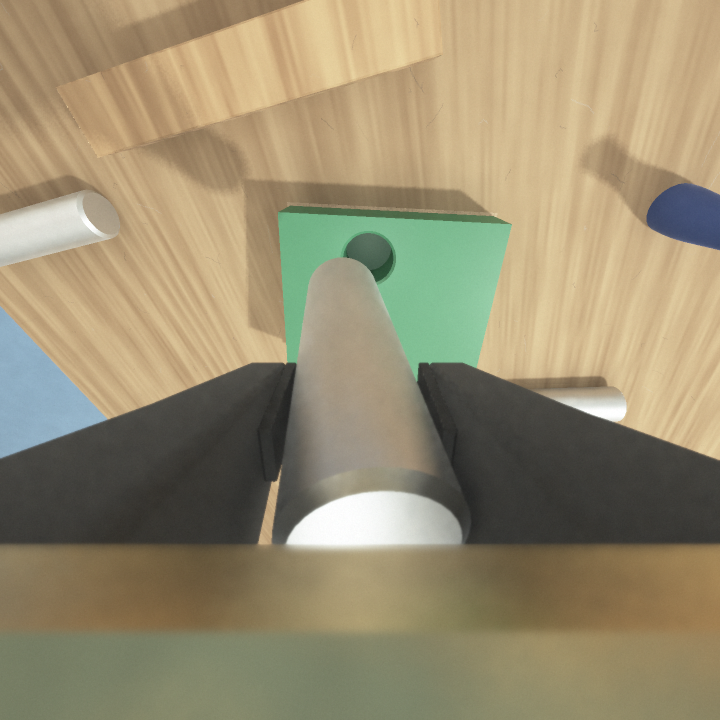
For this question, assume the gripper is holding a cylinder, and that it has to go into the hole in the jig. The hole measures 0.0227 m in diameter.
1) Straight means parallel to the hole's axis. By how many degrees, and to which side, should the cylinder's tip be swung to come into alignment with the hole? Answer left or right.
7 degrees, right
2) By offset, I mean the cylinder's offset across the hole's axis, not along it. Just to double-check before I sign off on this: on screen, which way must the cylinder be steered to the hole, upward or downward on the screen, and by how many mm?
Downward, 1.3 mm
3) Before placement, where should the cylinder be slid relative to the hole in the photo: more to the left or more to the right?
It should be slid more to the right.
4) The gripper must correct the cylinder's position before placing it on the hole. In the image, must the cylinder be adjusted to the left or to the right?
To the right
